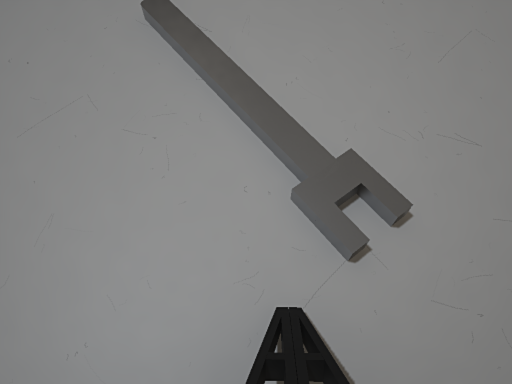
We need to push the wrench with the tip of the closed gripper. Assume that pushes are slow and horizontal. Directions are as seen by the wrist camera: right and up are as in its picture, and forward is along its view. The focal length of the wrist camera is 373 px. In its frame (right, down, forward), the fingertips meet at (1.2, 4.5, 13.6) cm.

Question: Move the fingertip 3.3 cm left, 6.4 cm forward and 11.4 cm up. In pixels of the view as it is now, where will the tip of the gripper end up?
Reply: (217, 63)

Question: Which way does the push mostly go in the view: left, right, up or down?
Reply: up

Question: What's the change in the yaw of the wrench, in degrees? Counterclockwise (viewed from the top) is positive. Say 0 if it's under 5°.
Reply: -8

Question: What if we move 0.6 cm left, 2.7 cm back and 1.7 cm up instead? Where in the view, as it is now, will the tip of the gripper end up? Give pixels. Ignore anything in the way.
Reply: (275, 285)

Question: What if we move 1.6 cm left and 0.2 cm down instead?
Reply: (243, 319)
